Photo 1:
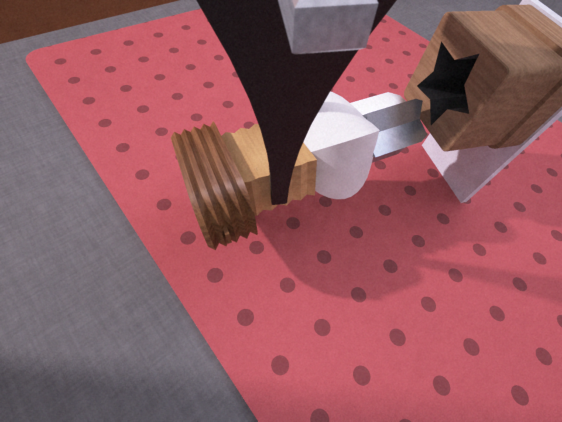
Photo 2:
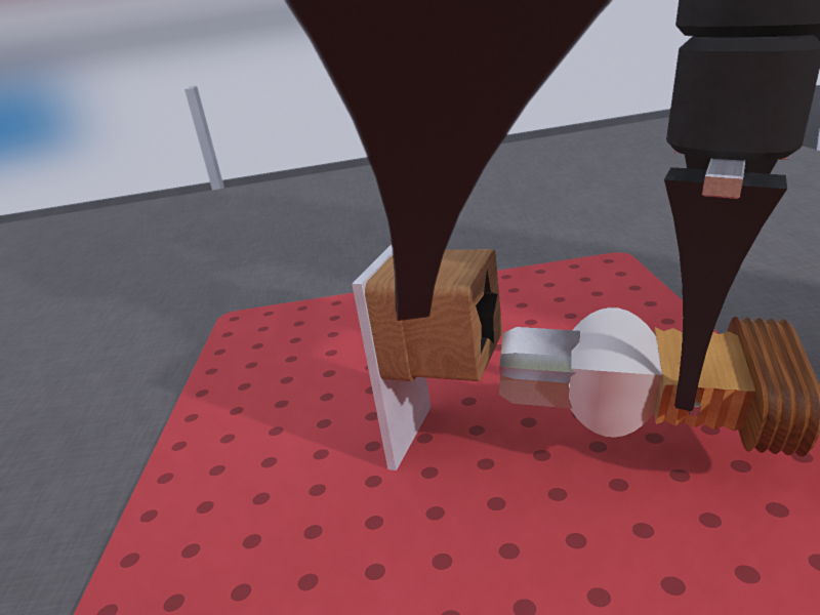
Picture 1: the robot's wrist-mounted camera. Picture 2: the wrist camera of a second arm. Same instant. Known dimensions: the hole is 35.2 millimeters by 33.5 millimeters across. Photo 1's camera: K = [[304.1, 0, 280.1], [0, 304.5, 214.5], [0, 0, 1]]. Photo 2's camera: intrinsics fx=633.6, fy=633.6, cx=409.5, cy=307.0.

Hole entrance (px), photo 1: (445, 85)
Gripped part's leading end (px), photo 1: (409, 120)
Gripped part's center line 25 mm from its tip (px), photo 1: (365, 133)
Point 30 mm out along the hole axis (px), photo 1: (384, 90)
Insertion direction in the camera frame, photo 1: [0.96, -0.17, 0.23]
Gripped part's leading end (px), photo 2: (501, 363)
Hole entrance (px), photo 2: (487, 313)
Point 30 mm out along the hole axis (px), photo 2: (562, 315)
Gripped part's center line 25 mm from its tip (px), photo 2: (563, 367)
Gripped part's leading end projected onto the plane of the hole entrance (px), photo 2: (489, 362)
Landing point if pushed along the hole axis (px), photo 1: (417, 119)

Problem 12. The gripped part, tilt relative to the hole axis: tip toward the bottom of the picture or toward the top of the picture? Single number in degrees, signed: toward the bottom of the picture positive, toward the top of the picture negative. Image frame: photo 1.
-9

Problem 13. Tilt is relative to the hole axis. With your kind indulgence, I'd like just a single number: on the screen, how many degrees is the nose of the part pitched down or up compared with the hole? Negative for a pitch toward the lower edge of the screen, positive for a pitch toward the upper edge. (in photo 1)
+9°

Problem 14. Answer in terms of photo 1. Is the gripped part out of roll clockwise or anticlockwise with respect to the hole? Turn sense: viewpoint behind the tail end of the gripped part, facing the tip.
Anticlockwise

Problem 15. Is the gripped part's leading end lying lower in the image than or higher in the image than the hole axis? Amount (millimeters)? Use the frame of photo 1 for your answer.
13.6 mm lower

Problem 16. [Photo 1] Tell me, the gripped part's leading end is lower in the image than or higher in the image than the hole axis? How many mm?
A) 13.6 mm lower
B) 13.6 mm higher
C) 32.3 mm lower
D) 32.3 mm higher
A

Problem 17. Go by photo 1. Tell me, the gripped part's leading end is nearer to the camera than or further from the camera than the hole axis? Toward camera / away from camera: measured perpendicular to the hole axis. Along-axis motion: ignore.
Further

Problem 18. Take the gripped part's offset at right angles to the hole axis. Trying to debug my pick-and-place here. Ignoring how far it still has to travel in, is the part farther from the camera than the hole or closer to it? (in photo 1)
Farther
